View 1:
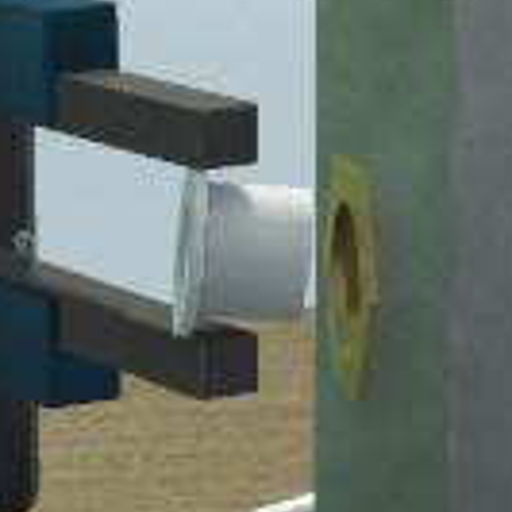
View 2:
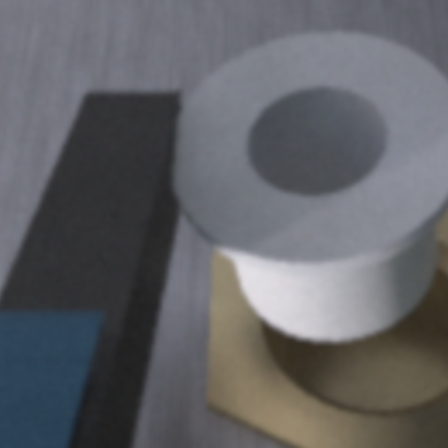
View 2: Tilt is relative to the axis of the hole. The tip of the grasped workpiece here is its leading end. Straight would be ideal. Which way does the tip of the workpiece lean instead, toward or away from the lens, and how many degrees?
Away from the lens, 4°
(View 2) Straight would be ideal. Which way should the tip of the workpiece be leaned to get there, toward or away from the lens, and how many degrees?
Toward the lens, 4°
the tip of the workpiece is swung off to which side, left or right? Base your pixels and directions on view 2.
right
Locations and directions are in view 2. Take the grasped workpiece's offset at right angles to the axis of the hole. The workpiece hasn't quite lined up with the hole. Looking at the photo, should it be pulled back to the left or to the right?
It should be pulled back to the right.
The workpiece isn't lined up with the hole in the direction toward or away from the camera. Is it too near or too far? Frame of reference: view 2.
Too far
